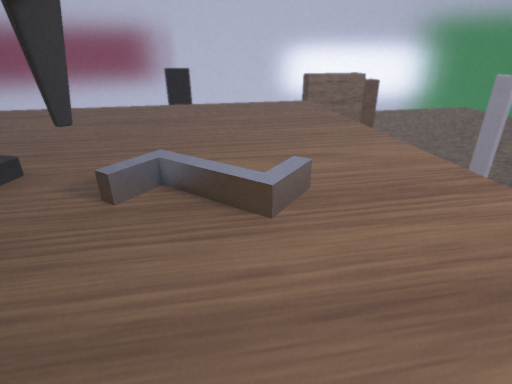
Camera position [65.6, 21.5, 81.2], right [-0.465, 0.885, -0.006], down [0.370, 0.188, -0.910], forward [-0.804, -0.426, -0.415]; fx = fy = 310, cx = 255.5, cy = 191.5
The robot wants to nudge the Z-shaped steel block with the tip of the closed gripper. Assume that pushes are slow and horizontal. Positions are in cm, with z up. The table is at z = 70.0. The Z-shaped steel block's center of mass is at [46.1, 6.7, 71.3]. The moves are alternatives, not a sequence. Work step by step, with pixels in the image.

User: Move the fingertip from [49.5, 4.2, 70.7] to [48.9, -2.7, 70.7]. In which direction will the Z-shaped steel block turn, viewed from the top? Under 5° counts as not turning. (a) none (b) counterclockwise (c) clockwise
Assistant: Center of mass: [209, 179]
Path: [158, 195] to [106, 178]
Looking along the push, its line passes 3.6 cm left of the center of mass.
Pushing on the left turns it clockwise.
Answer: c

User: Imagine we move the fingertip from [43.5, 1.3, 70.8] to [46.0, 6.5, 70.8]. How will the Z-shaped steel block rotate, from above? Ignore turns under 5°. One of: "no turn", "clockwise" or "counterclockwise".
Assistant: Center of mass: [209, 179]
Path: [180, 166] to [208, 184]
The line of the push goes through the center of mass.
The fingertip meets that side 69° from head-on, so it slides along it, and the force ends up right of the center of mass.
That turns it counterclockwise.
Answer: counterclockwise

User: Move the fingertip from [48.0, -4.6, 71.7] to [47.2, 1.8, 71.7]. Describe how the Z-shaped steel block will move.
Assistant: Center of mass: [209, 179]
Path: [98, 162] to [156, 169]
Looking along the push, its line passes 0.4 cm right of the center of mass.
That leaves almost no lever to turn it.
Answer: It slides along with almost no turn.

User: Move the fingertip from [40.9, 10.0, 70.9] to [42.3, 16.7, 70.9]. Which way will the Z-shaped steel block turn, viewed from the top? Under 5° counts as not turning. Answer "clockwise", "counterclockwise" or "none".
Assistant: Center of mass: [209, 179]
Path: [271, 171] to [338, 190]
Looking along the push, its line passes 5.8 cm left of the center of mass.
Pushing on the left turns it clockwise.
Answer: clockwise

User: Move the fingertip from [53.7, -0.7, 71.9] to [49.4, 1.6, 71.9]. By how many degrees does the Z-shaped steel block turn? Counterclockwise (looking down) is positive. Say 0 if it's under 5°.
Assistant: Center of mass: [209, 179]
Path: [67, 189] to [133, 176]
Looking along the push, its line passes 3.0 cm left of the center of mass.
Pushing on the left turns it clockwise.
Answer: -11
